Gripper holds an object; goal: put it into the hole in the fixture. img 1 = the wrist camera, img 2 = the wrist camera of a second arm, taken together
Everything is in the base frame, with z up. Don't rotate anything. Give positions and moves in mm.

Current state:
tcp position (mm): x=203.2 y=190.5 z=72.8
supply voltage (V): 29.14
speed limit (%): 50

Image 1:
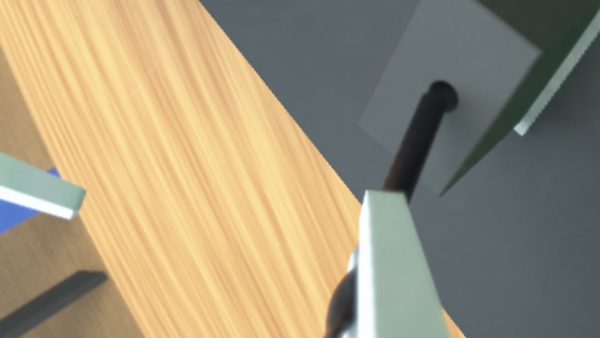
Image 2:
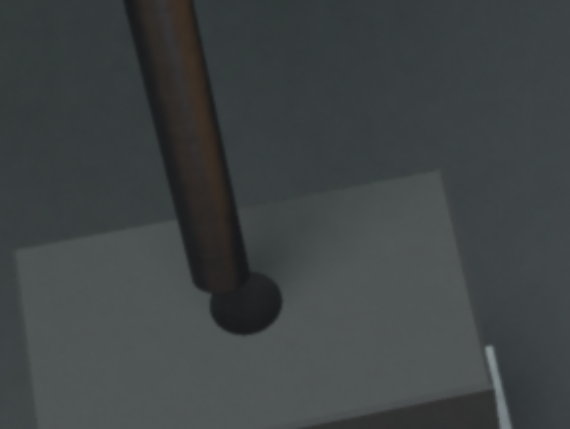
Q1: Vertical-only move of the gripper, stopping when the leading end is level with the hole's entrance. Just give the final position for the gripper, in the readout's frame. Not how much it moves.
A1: x=203.2 y=190.5 z=68.8
